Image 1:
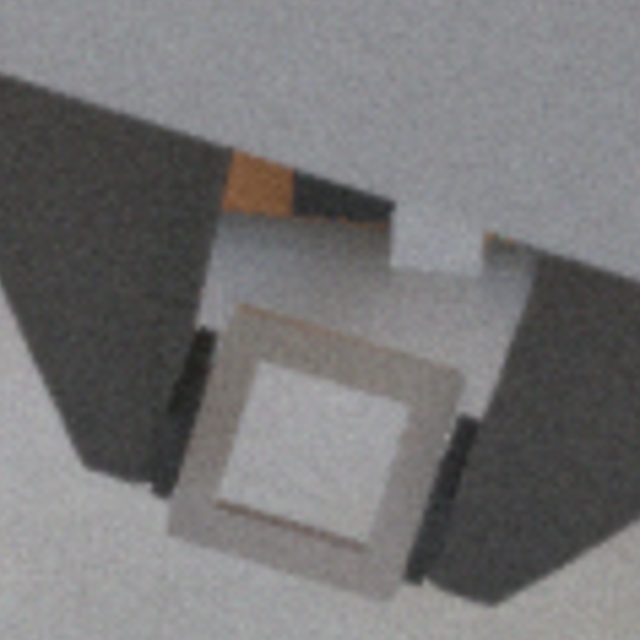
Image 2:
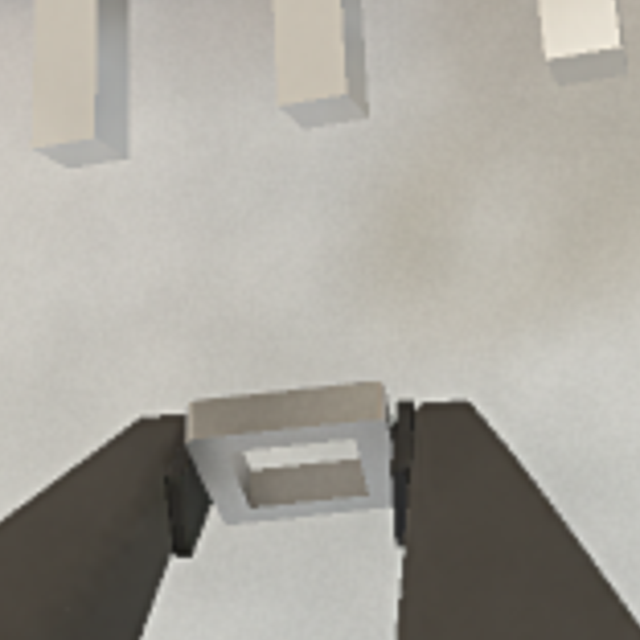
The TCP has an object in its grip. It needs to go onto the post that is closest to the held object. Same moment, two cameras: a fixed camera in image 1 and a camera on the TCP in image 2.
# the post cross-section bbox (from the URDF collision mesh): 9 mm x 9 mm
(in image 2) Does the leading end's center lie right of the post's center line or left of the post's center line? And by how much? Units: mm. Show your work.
Leading end at (300,435), post at (324,112)
Gap along the axis ≈ 39.6 mm
Pushed straight on, it lands at (287,129)
Its miss has a component of 37.9 px left
Scale that way ≈ 7.83 px/mm
Offset = 37.9 / 7.83 = 4.8 mm
=> 4.8 mm left
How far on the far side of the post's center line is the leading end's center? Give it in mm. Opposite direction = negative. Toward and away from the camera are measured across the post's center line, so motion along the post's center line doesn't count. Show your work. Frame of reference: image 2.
Image 2: leading end at (300,435), post at (324,112)
Image 1: leading end at (314,447), post at (437,232)
Let g be the gap along the axis, d the offset away from image 2's camera, and s the offset to the right in image 2
s ≈ -4.8 mm
In image 2 it looks 38.8 mm out along the axis: 0.93 g + 0.37 d + 0.01 s = 38.8
In image 1 it looks 22.6 mm out along the axis: 0.47 g + 0.87 d + 0.15 s = 22.6
Solving: g = 39.6 mm, d = 5.4 mm
=> 5.4
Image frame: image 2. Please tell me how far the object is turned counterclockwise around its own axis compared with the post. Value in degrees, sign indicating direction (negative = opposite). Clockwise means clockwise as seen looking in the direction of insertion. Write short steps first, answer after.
Across its leading end, its midline runs from (206,446) to (393,425)
Matched to the post, that would run from (213,455) to (389,416)
So it's rolled about 13° clockwise
=> -13
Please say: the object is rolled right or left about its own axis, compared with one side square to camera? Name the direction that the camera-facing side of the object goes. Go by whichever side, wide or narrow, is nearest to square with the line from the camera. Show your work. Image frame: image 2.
Across its leading end, its midline runs from (206,446) to (393,425)
Square to the camera, that would run from (205,439) to (393,432)
So it's rolled about 9° left
=> Left
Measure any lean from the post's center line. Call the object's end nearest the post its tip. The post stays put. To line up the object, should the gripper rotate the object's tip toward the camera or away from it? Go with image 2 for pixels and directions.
Rotate the tip 22° toward the camera.
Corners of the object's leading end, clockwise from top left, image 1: (234,300), (466,370), (393,594), (165,523)
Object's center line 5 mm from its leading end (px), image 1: (312,457)
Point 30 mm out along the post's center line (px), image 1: (397,374)
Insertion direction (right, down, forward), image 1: [0.28, -0.49, 0.83]
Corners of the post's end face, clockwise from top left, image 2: (277,106), (346,94), (369,118), (303,129)
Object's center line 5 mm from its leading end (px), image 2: (300,473)
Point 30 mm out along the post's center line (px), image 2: (336,345)
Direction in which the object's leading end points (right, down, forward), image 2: [-0.10, -0.77, 0.64]
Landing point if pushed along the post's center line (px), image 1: (373,256)
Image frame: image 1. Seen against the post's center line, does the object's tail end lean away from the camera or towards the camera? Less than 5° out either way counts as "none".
Towards
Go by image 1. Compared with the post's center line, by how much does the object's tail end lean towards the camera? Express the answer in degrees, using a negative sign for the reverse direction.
22
